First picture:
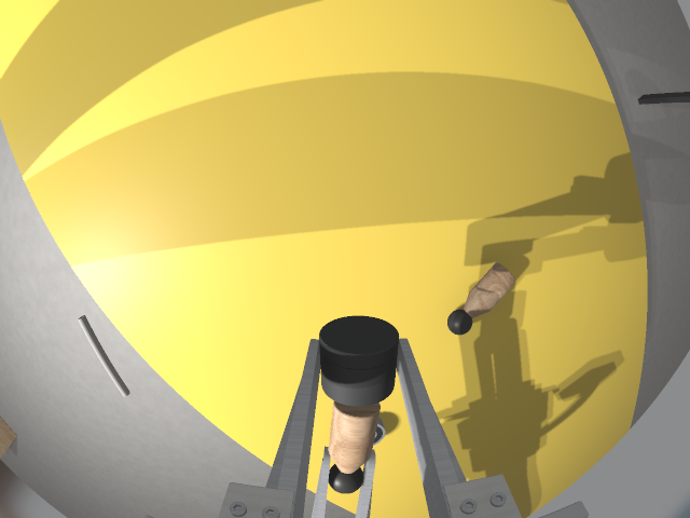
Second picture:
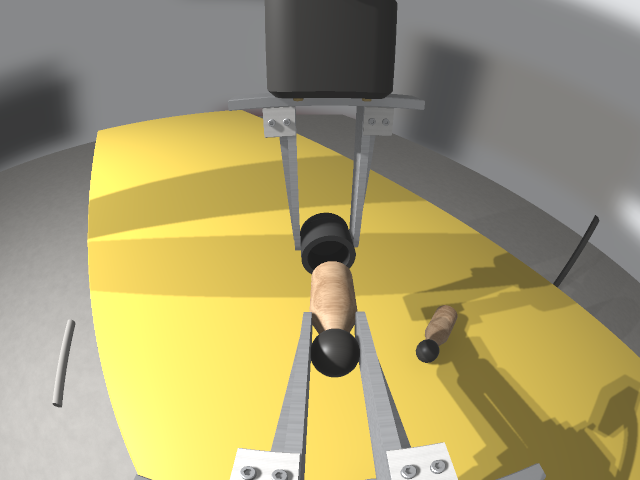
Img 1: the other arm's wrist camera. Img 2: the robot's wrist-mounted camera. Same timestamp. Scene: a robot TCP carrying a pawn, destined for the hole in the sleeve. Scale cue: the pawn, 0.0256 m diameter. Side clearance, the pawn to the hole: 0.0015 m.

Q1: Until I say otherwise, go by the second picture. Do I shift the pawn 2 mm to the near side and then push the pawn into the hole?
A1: Not yet. Swing the pawn's back end 4° right and 10° to the far side, pivoting on its leading end. Then make that move, and guide it straight in.
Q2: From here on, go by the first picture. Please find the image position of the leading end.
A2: [357, 403]
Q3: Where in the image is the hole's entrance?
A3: [358, 382]
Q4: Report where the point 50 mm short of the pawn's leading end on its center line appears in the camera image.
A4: [347, 466]
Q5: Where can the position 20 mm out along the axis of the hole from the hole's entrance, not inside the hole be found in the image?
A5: [357, 410]
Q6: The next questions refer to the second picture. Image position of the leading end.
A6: [331, 278]
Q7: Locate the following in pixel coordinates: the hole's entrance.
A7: [328, 258]
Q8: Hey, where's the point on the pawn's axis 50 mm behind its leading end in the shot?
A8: [334, 336]
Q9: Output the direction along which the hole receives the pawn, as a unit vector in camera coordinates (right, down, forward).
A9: [-0.10, -0.59, 0.80]
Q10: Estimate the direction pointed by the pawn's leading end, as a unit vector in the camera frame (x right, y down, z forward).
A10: [0.01, -0.45, 0.89]
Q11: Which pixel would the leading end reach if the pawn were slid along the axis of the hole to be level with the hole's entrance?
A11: [328, 260]
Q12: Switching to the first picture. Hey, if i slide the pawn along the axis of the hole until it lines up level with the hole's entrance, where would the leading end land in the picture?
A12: [357, 379]
